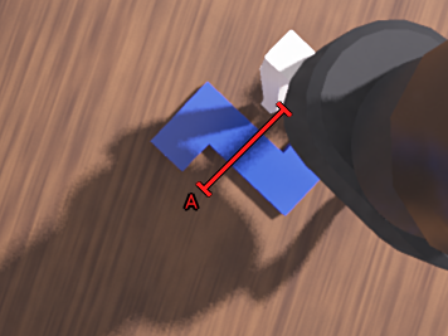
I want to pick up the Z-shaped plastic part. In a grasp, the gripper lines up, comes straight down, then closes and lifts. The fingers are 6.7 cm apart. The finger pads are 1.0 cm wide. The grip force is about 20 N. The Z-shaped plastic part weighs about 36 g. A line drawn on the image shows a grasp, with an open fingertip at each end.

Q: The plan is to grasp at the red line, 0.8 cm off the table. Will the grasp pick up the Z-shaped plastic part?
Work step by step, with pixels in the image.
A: Open fingertips: (203, 189) and (284, 109)
Way in: clear.
The fingers overlap it by 0.4 cm from their tips.
Width at the pads: 2.5 cm
Once gripped, the pads press on it head-on.
Weight: about 36 g
Center of mass: (244, 148), 0.0 cm horizontally from the middle of where it's gripped
The pads can hold that.
Answer: Yes
